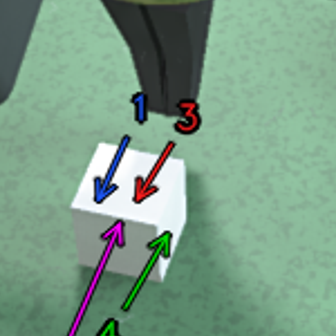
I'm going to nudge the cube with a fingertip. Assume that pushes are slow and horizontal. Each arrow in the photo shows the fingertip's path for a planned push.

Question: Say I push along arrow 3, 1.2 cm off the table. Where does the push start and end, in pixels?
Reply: From [171, 144] to [137, 199]

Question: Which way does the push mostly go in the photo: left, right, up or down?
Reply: down

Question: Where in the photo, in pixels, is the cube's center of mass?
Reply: [130, 213]

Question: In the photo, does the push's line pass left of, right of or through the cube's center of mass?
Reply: Through it

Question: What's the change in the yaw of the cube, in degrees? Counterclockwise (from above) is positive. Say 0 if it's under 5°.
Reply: 0
